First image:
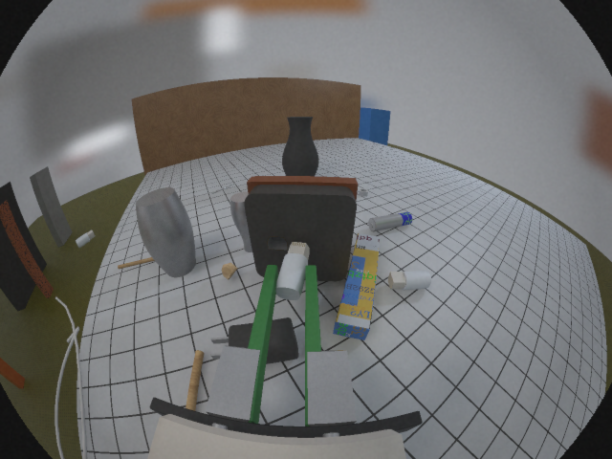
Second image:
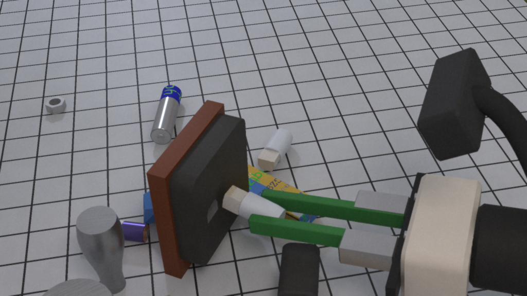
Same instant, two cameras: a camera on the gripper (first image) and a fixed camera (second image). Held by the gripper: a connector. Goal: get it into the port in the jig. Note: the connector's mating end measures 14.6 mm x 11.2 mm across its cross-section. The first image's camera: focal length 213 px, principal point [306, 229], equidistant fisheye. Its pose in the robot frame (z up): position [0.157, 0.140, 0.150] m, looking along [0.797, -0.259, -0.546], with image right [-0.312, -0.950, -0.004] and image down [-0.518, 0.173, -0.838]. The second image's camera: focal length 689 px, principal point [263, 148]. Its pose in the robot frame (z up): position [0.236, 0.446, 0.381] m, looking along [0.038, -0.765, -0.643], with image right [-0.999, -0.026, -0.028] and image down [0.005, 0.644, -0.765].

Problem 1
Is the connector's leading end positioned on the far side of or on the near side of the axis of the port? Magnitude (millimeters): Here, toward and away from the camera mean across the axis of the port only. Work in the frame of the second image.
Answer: far side, 12 mm

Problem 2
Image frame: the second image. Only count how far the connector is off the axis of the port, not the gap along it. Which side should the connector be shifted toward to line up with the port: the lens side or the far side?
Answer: the lens side

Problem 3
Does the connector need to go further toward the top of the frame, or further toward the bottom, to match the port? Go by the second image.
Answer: Further toward the bottom

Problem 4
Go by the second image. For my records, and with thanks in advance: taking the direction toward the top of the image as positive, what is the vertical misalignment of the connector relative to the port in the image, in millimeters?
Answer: +13 mm

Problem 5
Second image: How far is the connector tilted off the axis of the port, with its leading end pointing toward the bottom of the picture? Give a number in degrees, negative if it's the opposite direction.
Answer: -10

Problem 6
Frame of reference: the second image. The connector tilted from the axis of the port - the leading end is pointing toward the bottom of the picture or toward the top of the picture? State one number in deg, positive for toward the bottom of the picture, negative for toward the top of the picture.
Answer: -10
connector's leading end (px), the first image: [299, 247]
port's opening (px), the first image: [277, 243]
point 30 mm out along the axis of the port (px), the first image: [269, 270]
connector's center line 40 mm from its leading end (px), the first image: [288, 292]
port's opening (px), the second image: [212, 210]
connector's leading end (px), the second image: [228, 195]
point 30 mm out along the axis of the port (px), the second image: [253, 222]
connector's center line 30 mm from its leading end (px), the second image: [266, 213]
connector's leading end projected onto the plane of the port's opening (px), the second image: [223, 193]
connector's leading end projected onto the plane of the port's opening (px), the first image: [300, 244]
